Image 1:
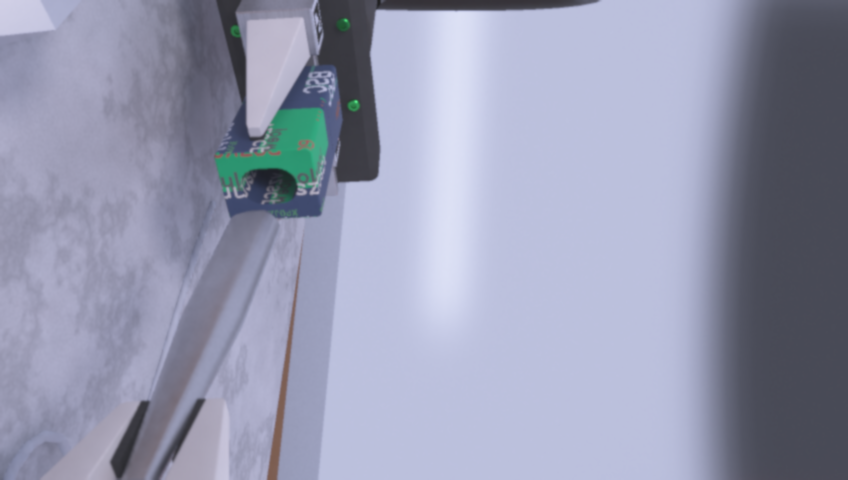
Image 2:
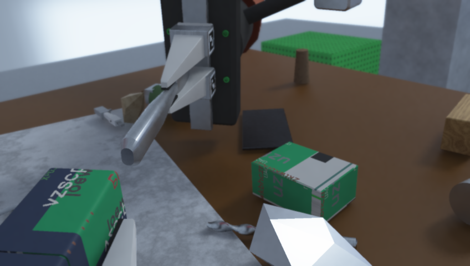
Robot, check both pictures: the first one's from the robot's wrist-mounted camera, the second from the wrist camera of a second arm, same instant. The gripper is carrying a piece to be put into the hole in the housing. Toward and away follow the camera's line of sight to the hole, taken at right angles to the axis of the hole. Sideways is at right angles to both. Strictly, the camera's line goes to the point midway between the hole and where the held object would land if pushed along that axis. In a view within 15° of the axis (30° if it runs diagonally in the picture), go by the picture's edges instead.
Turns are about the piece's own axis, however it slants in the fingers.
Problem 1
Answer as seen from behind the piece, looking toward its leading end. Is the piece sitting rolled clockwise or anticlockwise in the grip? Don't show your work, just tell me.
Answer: anticlockwise

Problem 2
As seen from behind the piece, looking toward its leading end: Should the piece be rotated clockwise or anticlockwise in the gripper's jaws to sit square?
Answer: clockwise
